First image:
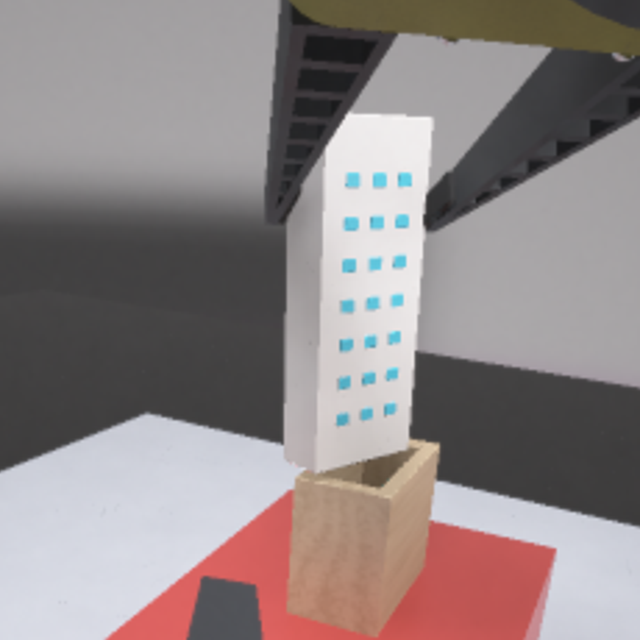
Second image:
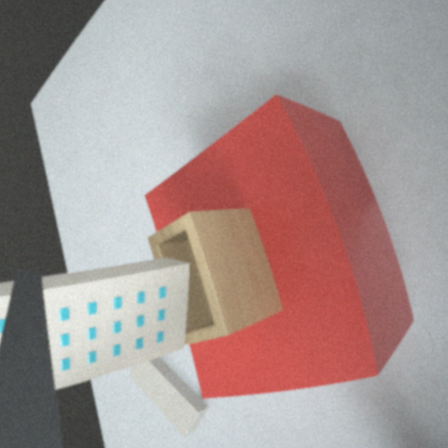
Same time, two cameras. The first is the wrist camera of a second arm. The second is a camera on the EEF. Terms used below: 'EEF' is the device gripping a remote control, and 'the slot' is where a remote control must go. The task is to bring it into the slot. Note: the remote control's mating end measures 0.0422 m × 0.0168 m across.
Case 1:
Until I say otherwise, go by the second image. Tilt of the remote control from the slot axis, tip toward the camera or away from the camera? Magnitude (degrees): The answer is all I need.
Toward, 2°

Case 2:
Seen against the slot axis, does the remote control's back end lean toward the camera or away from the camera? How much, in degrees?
Away, 2°

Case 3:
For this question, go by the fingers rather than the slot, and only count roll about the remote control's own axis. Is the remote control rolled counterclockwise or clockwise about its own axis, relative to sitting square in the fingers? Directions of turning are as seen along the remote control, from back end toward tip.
Counterclockwise

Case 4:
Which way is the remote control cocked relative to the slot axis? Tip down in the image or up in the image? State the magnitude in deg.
0°

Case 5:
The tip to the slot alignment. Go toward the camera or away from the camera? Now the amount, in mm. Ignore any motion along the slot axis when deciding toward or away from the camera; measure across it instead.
Toward, 6.1 mm

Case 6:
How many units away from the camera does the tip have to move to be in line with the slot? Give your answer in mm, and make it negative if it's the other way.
-6.1

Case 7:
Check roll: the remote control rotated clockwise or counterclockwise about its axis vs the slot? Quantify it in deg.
Clockwise, 28°

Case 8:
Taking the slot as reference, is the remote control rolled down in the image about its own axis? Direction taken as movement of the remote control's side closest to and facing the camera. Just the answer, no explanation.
Yes

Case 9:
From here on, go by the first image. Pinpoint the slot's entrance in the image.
(372, 459)

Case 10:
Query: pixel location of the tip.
(346, 455)

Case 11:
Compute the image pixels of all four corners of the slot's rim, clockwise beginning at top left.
(319, 474), (365, 435), (419, 445), (379, 487)

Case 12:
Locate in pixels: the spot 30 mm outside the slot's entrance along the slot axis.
(380, 376)

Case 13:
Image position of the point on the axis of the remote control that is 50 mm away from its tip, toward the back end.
(353, 309)

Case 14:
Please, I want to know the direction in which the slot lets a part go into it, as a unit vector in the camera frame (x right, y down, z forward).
[-0.05, 0.92, 0.40]

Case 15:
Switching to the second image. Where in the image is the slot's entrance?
(184, 282)

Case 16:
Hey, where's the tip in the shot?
(176, 302)

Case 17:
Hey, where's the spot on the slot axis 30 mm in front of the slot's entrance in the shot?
(136, 293)

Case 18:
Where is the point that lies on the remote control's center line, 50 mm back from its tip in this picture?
(87, 324)

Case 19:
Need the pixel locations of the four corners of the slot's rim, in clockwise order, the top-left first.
(157, 244), (184, 229), (213, 324), (182, 332)

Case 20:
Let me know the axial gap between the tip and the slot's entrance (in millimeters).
2.6 mm

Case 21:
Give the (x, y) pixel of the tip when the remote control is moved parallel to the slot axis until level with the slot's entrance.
(179, 301)

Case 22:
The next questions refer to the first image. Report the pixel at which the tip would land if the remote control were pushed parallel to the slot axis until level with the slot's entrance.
(346, 462)

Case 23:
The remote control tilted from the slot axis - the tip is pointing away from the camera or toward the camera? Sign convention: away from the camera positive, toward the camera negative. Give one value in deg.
-1
